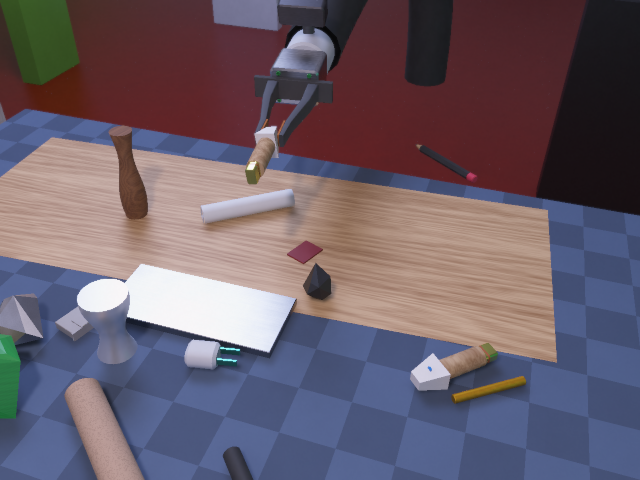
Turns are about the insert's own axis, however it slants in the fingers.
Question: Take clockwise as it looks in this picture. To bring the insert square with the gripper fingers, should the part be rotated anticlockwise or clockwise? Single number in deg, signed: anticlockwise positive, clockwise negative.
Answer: -7

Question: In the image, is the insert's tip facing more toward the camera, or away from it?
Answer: Toward

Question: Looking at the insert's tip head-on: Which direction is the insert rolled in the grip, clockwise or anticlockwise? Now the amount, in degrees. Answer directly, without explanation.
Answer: Anticlockwise, 7°

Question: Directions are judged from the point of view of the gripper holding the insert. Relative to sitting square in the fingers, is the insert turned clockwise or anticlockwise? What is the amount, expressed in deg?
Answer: Clockwise, 7°
